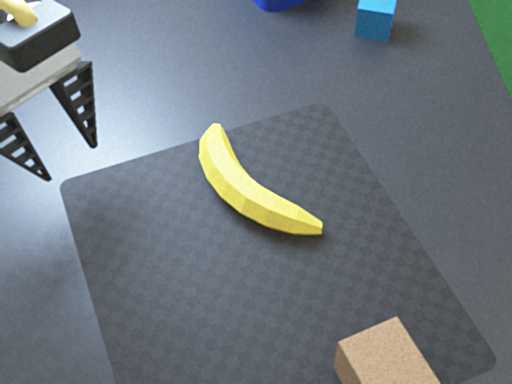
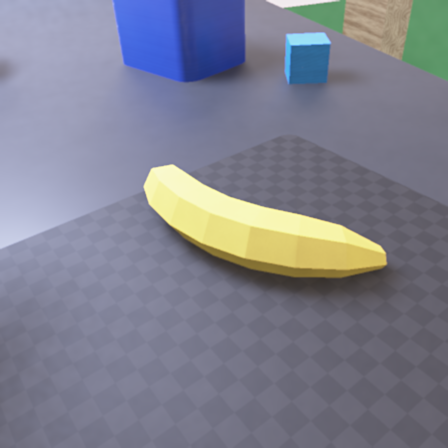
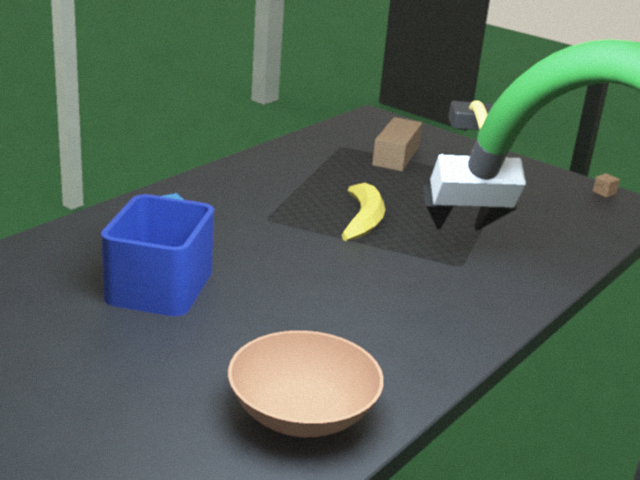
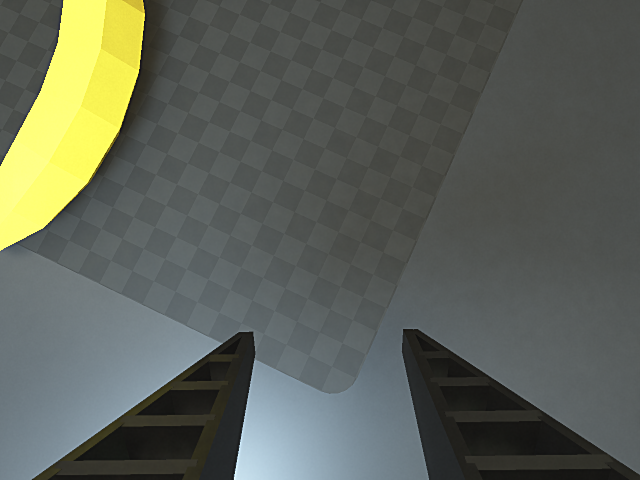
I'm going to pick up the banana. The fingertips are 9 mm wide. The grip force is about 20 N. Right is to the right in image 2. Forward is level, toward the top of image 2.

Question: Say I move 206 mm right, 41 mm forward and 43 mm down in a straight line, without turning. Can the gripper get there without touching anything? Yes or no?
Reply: No
